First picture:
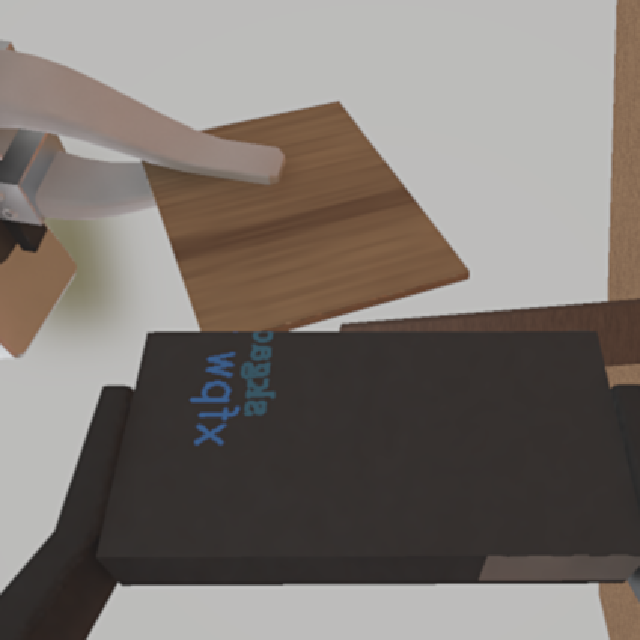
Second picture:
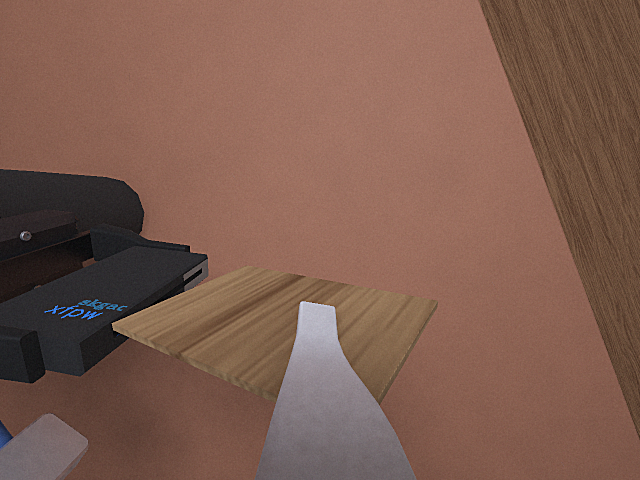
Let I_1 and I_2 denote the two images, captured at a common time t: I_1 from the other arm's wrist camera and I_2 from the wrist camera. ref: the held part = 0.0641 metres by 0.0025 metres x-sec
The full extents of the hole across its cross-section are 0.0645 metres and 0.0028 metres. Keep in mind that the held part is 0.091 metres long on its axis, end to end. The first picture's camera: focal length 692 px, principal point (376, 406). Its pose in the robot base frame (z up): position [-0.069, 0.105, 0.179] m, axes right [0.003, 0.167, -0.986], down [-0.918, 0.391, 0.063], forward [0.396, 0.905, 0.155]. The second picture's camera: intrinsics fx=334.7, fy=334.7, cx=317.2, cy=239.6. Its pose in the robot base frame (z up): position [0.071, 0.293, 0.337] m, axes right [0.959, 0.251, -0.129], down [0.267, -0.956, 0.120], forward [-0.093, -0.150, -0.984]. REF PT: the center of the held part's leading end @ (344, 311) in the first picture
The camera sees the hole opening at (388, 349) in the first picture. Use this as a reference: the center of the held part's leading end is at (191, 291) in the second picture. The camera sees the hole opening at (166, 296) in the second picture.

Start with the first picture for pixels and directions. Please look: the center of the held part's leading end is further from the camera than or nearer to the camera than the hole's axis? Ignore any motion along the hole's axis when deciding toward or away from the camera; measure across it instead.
Further
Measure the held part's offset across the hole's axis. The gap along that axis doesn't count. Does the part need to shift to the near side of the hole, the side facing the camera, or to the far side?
near
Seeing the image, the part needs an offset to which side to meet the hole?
The right
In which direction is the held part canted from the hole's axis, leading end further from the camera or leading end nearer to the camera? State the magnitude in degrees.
Nearer, 7°
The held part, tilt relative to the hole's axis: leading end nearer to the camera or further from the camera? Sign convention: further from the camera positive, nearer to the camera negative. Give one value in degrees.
-7
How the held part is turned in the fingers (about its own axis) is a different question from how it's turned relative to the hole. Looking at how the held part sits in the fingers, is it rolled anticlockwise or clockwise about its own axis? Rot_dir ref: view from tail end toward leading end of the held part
Anticlockwise
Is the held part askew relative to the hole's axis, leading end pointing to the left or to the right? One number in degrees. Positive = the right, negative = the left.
+22
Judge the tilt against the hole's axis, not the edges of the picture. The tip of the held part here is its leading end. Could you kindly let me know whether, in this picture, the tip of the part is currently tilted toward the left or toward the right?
The tip is tilted toward the right.
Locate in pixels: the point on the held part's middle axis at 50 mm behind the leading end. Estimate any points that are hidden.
(280, 196)
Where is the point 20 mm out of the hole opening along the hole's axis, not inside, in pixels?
(387, 277)
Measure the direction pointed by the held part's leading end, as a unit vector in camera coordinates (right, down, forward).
[0.38, 0.71, -0.60]
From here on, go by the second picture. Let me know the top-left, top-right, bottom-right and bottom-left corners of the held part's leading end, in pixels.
(112, 322), (245, 265), (245, 270), (113, 329)
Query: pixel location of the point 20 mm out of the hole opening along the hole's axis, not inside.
(206, 302)
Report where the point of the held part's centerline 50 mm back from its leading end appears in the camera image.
(288, 317)
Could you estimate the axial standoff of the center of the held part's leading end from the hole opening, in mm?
19 mm
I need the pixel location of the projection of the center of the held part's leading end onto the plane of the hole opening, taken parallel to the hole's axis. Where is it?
(150, 285)
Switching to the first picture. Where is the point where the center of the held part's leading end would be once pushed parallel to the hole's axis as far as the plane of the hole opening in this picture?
(343, 377)
